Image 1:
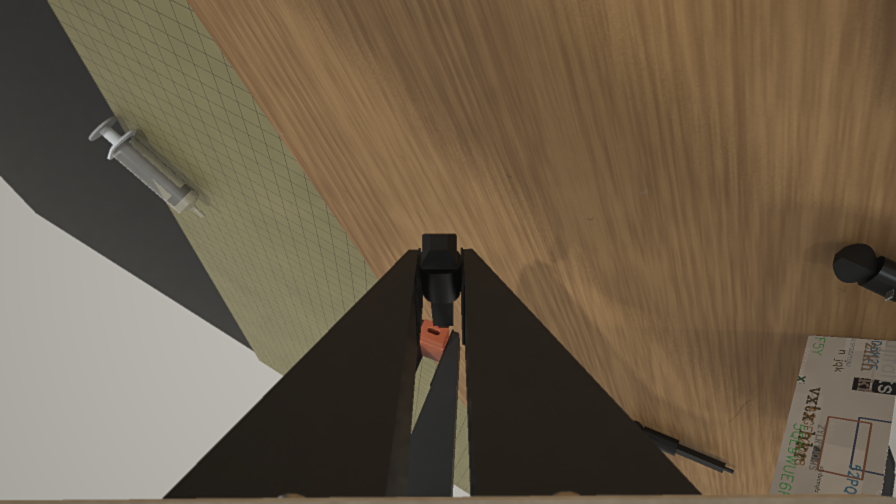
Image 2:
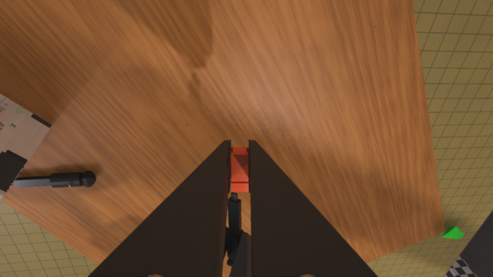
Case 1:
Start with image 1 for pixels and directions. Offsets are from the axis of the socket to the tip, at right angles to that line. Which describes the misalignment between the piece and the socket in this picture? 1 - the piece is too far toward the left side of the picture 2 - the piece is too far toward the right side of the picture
2
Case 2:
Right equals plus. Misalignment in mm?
3.5 mm
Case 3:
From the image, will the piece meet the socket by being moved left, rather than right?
Yes
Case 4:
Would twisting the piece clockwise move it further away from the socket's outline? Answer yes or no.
No
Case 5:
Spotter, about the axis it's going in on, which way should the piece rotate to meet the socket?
Clockwise
